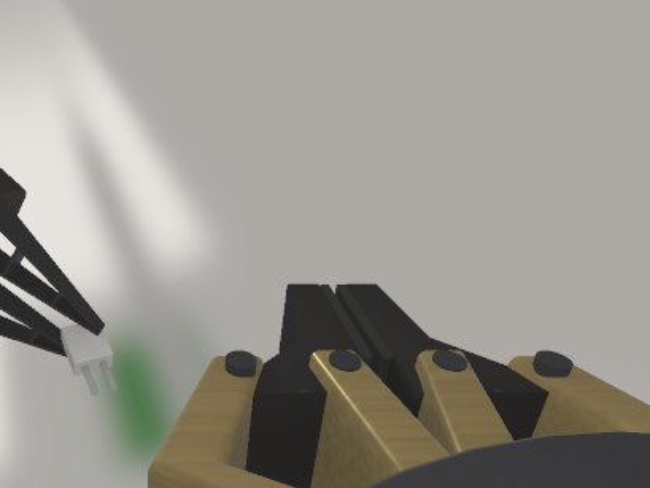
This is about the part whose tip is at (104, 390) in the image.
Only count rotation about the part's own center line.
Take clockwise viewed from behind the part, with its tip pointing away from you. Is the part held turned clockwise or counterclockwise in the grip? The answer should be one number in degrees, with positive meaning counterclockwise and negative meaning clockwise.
-26

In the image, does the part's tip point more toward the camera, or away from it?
Toward
